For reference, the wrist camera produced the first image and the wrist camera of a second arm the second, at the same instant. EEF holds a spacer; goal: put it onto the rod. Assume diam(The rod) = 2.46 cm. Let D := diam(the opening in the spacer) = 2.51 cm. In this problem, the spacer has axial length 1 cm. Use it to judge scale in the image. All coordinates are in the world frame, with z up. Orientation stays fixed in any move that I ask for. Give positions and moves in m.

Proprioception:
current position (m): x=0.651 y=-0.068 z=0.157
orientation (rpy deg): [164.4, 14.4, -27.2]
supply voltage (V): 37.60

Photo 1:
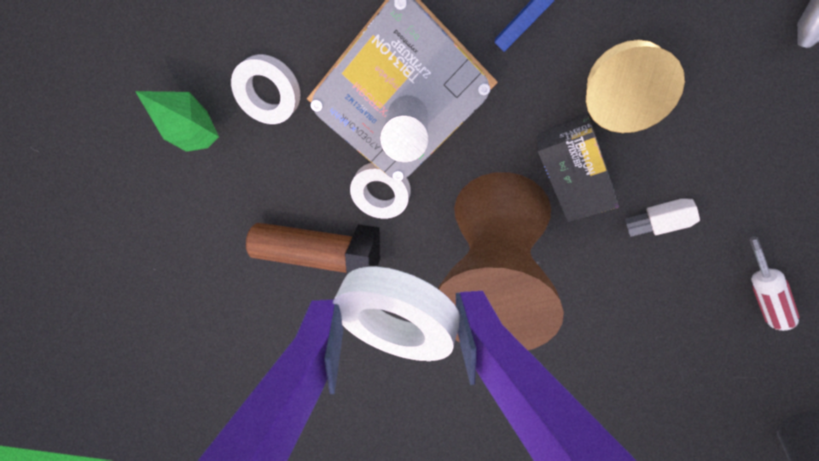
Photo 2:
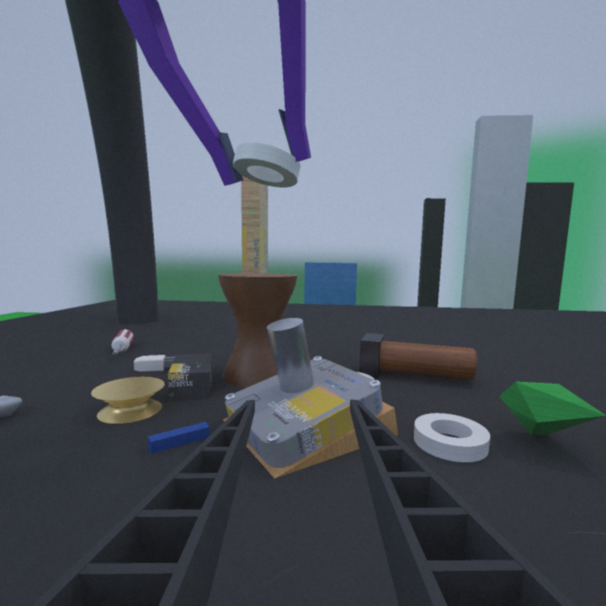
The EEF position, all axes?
x=0.651 y=-0.068 z=0.157
